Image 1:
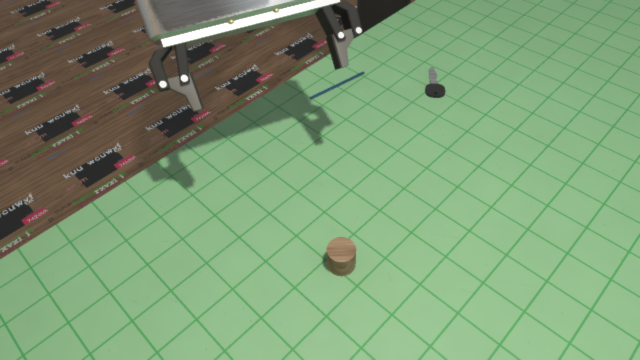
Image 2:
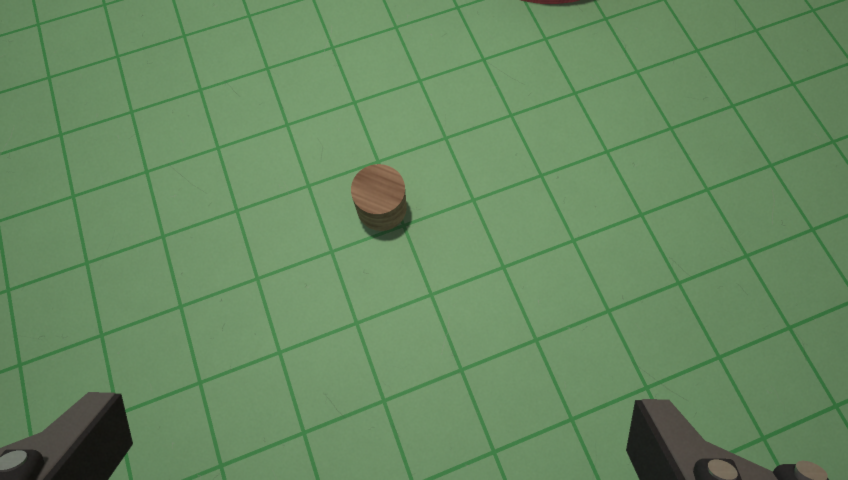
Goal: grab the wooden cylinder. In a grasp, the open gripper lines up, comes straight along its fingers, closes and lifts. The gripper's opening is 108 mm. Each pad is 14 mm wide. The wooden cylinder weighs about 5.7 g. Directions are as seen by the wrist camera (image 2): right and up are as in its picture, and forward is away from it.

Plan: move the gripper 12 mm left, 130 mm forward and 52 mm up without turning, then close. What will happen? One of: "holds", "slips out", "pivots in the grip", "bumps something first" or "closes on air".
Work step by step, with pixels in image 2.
Open fingertips: (255, 210) and (495, 212)
Their height above the table: 10 mm
Way in: clear.
The fingers overlap it by 13 mm from their tips.
Width at the pads: 22 mm
Once gripped, the pads press on it about 5° from head-on.
Weight: about 5.7 g
Center of mass: (379, 198)
The pads can hold that.
Answer: holds

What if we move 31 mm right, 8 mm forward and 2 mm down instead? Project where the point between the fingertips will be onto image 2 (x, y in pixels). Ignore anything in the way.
(514, 417)

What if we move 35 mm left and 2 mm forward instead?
(220, 419)

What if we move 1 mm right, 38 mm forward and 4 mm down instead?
(393, 392)

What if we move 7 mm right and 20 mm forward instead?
(411, 395)
